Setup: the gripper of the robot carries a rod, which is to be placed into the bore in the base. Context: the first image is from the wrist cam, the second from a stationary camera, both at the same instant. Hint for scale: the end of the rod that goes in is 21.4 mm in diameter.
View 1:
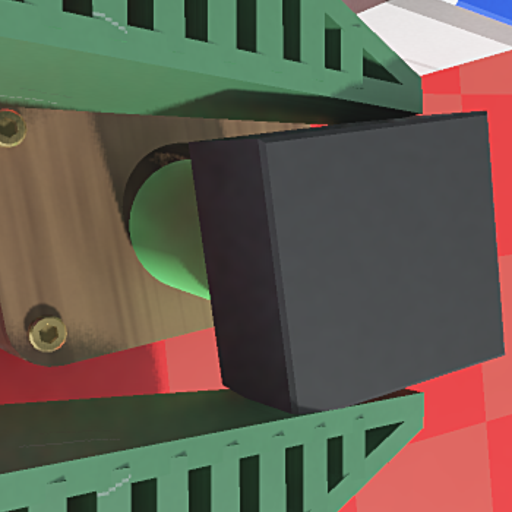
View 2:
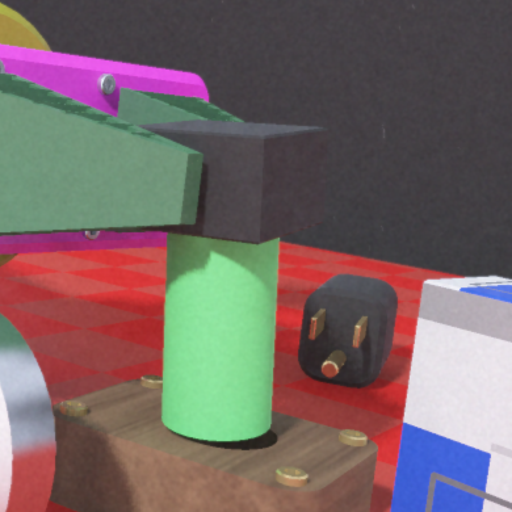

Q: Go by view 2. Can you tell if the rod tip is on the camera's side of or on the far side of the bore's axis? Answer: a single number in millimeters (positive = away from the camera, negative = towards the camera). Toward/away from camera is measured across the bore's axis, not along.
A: -2.3
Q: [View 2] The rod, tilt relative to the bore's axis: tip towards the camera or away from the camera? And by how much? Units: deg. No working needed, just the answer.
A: away, 4°
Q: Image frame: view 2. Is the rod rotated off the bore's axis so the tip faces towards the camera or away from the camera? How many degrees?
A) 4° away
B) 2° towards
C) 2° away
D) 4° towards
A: A
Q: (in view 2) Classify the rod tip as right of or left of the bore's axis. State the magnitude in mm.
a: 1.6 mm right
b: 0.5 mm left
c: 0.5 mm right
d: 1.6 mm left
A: d
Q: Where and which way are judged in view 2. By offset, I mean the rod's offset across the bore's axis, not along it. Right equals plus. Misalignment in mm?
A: -1.6 mm
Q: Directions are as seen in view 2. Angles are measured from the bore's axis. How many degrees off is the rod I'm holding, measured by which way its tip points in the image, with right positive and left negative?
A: 5°
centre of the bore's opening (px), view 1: (186, 208)
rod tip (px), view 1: (193, 224)
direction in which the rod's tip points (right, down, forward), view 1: [-0.53, -0.10, 0.84]
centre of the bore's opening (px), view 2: (222, 430)
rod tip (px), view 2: (216, 420)
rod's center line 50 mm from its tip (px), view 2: (225, 168)
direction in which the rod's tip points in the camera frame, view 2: [-0.02, 0.99, 0.16]
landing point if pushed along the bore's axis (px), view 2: (214, 432)
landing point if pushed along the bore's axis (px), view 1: (187, 225)
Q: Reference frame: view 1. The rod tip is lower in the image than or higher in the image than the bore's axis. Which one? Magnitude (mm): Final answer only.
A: lower, 2.8 mm
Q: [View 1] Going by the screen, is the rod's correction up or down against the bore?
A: The correction is up on the screen.
